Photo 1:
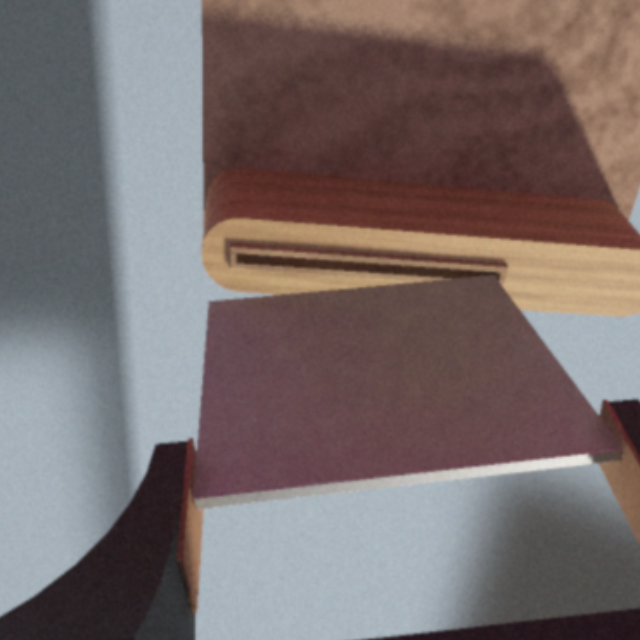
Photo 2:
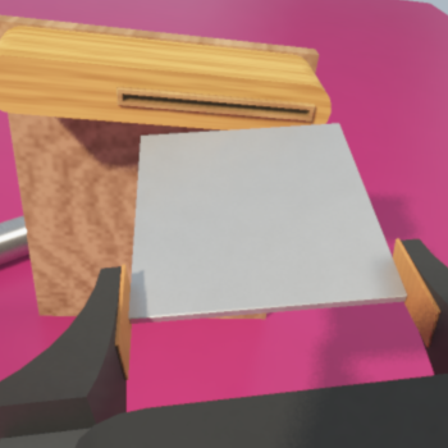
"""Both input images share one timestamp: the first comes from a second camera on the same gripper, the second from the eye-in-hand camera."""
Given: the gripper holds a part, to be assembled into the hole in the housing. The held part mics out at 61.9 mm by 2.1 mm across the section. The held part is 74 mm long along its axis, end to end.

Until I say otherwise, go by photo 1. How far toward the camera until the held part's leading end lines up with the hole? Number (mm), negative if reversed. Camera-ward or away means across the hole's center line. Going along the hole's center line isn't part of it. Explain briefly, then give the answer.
Photo 1: leading end at (353, 292), hole at (372, 268)
Photo 2: leading end at (241, 132), hole at (218, 105)
Let g be the gap along the axis, d the offset away from photo 1's camera, and s the offset to the right in photo 1
s ≈ -5.2 mm
In photo 1 it looks 3.9 mm out along the axis: 0.45 g + 0.89 d + 0.03 s = 3.9
In photo 2 it looks 8.9 mm out along the axis: 0.37 g - 0.93 d + 0.03 s = 8.9
Solving: g = 15.8 mm, d = -3.4 mm
=> -3.4

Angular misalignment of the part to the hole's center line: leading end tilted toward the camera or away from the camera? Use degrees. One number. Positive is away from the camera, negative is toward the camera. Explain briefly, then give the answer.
Leading end at (353, 292)
50 mm back along its center line: (388, 399)
If it were straight, that would be at (382, 429)
The difference has a component of 26.6 px toward the camera
At about 4.8 px/mm, that's 26.6 / 4.8 = 5.5 mm
Its back end leans asin(5.5 / 50) = 6° that way, so its leading end points away from the camera
=> +6

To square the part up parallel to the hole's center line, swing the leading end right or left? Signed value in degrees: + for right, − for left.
+3

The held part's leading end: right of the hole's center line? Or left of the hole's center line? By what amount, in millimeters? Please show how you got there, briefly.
Leading end at (353, 292), hole at (372, 268)
Gap along the axis ≈ 16.0 mm
Pushed straight in, it lands at (347, 259)
Its miss has a component of 22.2 px left
Scale that way ≈ 4.31 px/mm
Offset = 22.2 / 4.31 = 5.2 mm
=> left, 5.2 mm

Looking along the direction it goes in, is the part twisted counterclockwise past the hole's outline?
Yes.

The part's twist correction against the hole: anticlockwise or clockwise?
The twist correction is clockwise.
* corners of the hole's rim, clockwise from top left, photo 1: (237, 253), (500, 272), (498, 281), (236, 263)
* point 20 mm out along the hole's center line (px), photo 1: (382, 309)
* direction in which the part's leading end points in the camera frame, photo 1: [-0.15, -0.56, 0.82]
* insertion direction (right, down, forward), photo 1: [-0.12, -0.65, 0.75]
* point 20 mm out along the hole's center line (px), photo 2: (223, 131)
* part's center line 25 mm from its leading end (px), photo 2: (248, 179)
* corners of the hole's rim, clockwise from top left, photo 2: (122, 93), (309, 109), (308, 117), (122, 101)
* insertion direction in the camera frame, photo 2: [-0.12, -0.65, 0.75]
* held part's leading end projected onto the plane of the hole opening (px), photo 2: (235, 112)
